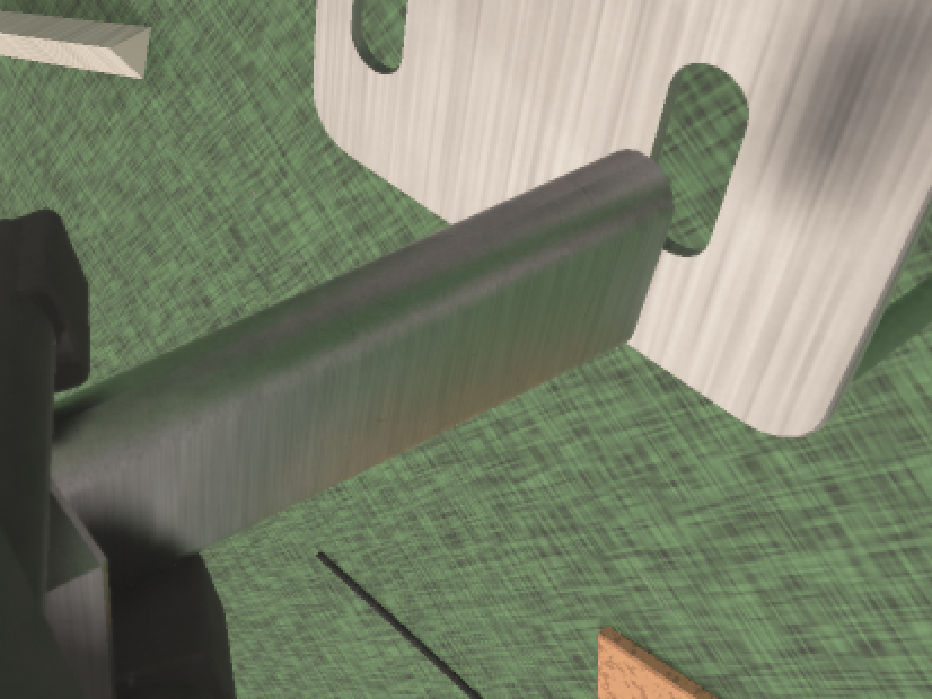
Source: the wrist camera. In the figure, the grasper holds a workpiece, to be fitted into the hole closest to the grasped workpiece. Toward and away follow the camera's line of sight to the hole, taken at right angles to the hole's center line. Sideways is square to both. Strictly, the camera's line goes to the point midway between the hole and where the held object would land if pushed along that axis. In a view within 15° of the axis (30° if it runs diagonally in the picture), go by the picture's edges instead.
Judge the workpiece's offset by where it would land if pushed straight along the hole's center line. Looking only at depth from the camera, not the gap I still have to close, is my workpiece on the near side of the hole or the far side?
It's on the near side.
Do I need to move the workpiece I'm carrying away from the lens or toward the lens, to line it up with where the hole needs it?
I need to move it away from the lens.
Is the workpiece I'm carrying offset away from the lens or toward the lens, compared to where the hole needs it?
It's offset toward the lens.
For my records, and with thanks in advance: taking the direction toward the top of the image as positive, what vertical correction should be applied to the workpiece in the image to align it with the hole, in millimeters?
+4 mm
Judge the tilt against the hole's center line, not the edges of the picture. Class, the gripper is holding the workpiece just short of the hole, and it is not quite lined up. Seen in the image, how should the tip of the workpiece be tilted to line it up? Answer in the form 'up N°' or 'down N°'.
up 7°
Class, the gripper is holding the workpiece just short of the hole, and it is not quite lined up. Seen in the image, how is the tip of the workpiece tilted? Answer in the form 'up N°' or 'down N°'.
down 7°
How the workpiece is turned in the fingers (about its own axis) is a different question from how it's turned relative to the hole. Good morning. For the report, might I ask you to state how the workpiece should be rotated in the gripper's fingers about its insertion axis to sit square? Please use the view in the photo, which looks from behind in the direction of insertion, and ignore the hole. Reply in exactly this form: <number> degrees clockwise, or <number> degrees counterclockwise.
25 degrees counterclockwise
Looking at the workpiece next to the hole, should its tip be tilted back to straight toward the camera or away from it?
Its tip should be tilted back away from the camera.
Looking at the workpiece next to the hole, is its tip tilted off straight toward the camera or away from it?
Its tip is tilted off toward the camera.
